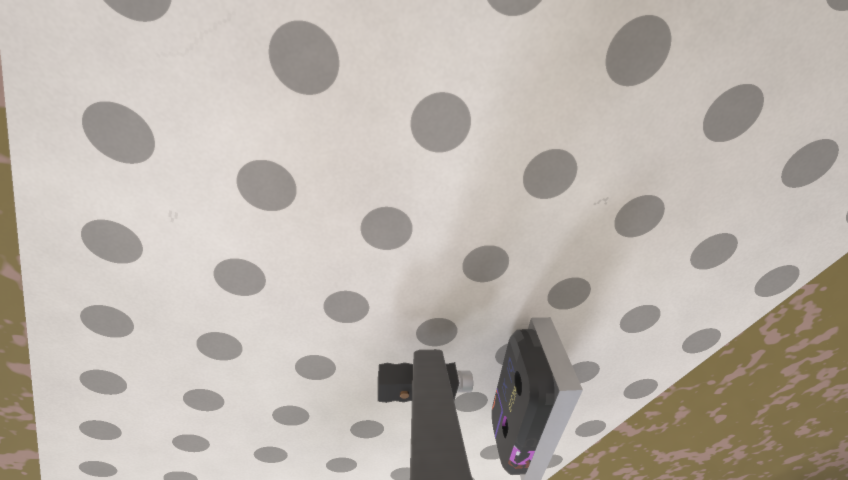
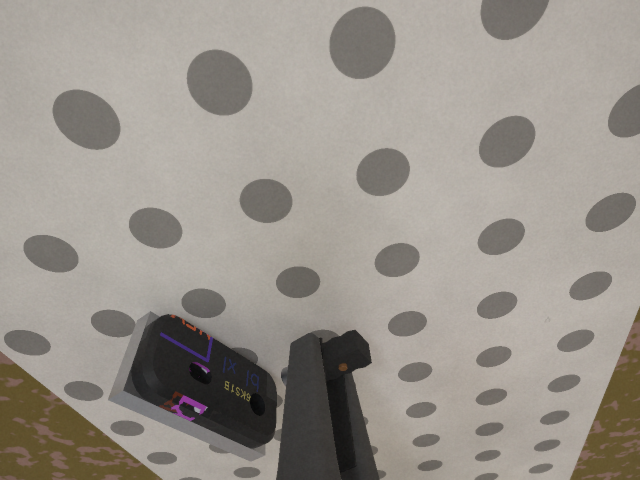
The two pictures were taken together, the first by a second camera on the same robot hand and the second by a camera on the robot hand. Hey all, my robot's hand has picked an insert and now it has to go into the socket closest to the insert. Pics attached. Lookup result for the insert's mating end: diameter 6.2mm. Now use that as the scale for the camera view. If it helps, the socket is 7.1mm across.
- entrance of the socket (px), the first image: (518, 383)
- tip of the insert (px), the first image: (470, 381)
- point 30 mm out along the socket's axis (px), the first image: (415, 387)
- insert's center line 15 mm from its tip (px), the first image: (420, 382)
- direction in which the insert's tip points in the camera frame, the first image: [0.99, 0.03, 0.16]
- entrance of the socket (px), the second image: (257, 404)
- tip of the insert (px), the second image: (286, 378)
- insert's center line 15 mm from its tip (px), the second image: (327, 361)
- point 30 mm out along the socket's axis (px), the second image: (333, 366)
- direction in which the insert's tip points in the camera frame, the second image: [-0.84, 0.45, 0.31]
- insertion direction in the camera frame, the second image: [-0.79, 0.51, 0.34]
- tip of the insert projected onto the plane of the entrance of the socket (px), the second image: (254, 394)
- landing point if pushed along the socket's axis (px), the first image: (514, 379)
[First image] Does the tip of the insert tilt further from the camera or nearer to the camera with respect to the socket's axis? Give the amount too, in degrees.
5° further
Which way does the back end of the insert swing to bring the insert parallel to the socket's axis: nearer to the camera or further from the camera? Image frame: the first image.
further
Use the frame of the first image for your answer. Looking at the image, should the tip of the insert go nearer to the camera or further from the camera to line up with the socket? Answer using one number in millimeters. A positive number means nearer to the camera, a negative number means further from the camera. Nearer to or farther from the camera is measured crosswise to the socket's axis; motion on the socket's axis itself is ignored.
3
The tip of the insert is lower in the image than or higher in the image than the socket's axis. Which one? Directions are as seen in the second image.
higher
